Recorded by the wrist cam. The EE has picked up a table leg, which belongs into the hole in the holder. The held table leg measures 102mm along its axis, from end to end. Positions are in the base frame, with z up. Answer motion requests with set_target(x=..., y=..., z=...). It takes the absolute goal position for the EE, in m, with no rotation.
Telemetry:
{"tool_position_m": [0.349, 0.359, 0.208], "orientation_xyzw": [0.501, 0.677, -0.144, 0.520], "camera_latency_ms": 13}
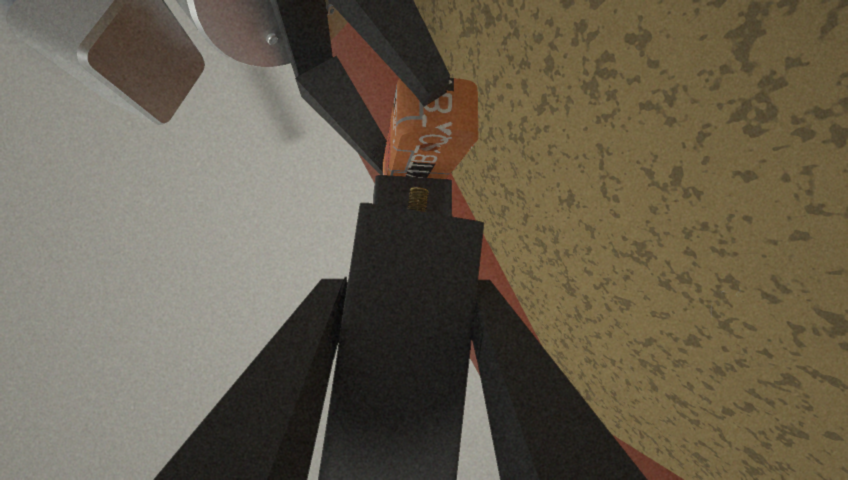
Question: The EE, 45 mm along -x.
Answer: set_target(x=0.304, y=0.359, z=0.208)
